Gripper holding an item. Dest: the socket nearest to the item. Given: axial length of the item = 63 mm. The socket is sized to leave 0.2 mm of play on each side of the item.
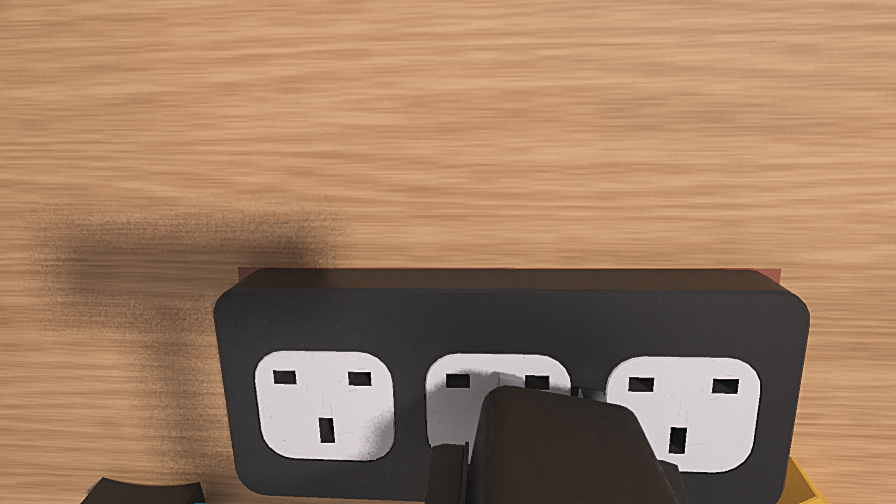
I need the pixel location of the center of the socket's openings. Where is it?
[497, 412]

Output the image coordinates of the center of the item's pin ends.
[541, 418]

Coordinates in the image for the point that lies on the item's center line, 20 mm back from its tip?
[550, 464]

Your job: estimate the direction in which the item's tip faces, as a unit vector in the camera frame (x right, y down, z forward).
[0.06, -0.26, 0.96]

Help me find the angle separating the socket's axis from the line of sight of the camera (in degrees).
31.2

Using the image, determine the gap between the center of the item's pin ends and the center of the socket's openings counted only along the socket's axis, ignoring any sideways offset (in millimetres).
2

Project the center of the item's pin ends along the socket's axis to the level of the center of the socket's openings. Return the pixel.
[541, 413]

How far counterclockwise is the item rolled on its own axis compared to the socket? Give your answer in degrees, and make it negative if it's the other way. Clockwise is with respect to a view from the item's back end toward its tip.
-10.9

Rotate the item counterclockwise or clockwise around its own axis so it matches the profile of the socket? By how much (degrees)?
10.9° counterclockwise

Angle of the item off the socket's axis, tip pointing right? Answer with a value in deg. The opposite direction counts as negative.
-1.5

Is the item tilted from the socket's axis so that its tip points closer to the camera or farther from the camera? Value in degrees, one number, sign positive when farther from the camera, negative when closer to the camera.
-0.2
